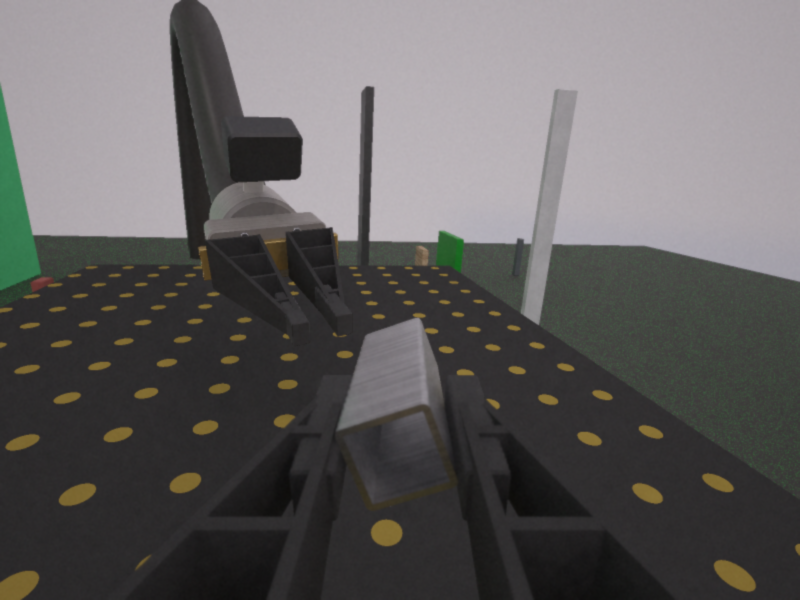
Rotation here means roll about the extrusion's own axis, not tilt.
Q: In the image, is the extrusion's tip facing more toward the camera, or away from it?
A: Away
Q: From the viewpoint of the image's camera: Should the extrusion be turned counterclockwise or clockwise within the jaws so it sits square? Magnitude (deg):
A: Clockwise, 20 degrees
